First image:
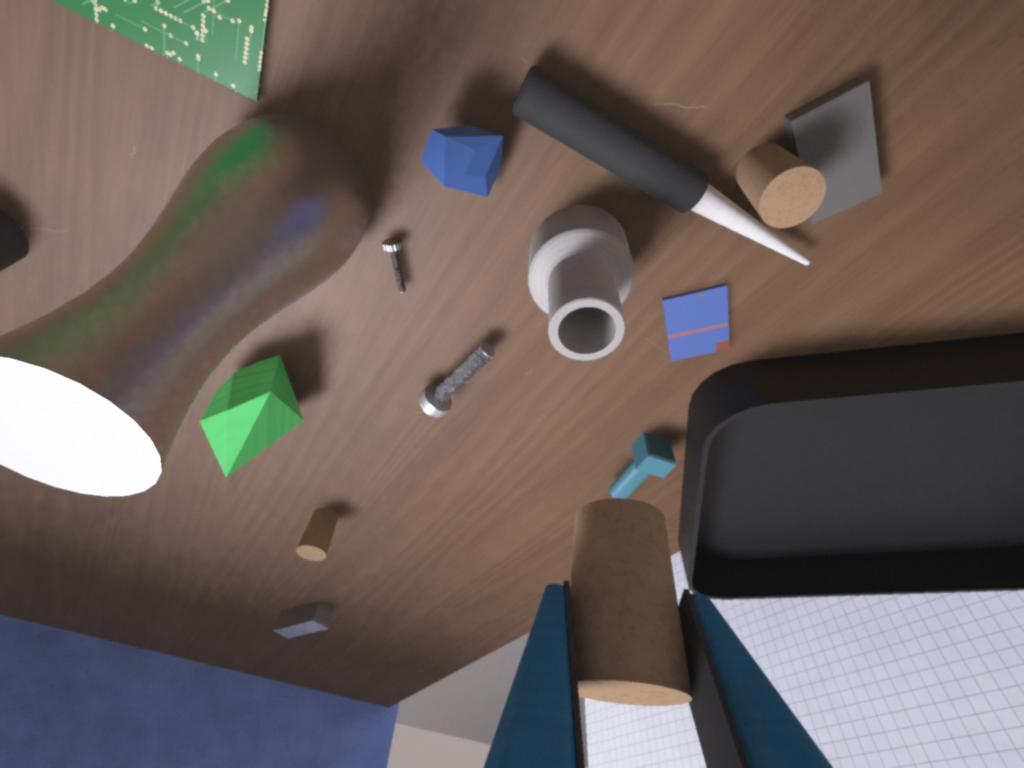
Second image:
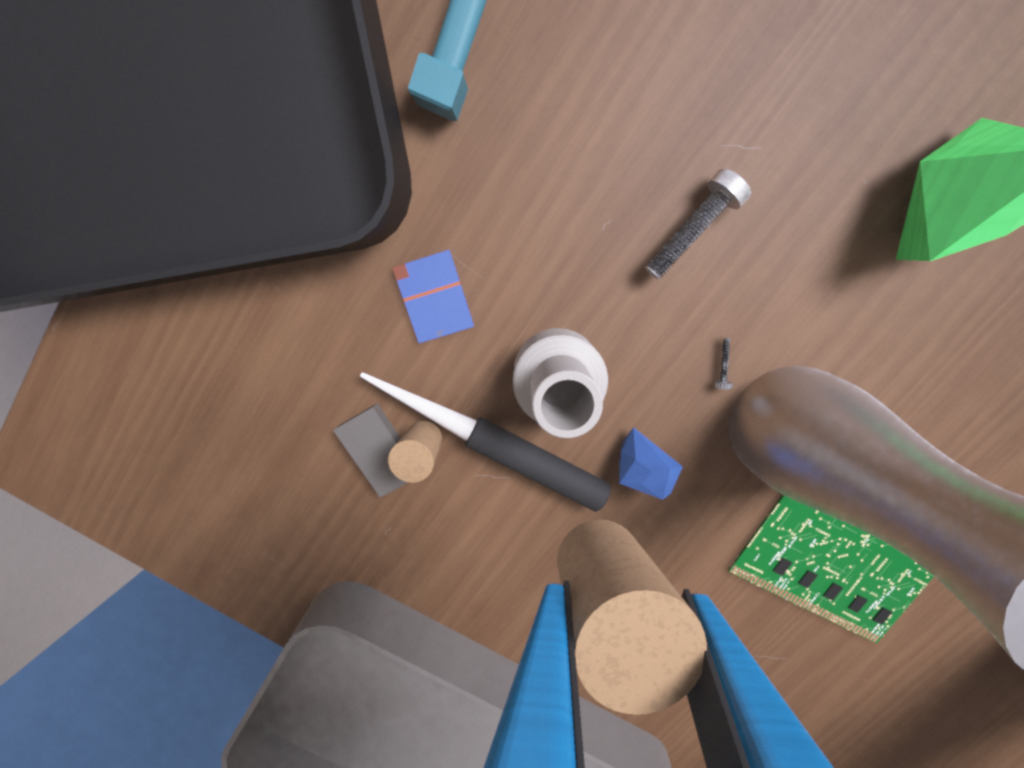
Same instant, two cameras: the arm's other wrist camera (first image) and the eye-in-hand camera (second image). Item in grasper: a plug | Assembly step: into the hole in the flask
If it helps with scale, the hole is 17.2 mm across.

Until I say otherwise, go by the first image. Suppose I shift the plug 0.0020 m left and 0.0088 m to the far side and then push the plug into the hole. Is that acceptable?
Not yet. Swing the plug's rear end 5 degrees right and 7 degrees to the near side, pivoting on its leading end. Then make that move, and push it straight in.
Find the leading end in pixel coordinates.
[619, 519]
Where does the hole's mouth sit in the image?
[586, 331]
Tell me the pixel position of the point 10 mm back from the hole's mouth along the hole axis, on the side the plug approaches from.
[589, 352]
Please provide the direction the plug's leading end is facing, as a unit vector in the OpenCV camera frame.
[0.11, -0.75, 0.65]
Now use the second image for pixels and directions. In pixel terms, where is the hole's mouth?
[567, 405]
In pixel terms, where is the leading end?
[598, 559]
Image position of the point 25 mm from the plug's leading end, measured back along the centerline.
[638, 646]
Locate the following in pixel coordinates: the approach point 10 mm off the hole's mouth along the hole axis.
[570, 415]
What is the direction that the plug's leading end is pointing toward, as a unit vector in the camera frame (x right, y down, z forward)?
[-0.04, -0.11, 0.99]
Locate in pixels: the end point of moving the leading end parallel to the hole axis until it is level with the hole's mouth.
[565, 431]
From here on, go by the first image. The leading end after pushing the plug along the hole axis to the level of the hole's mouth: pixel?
[590, 305]
